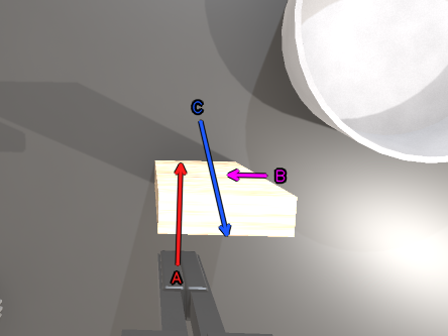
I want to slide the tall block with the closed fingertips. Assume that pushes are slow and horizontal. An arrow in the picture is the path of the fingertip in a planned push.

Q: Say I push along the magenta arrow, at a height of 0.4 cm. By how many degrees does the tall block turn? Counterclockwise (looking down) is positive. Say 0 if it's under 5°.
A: 0
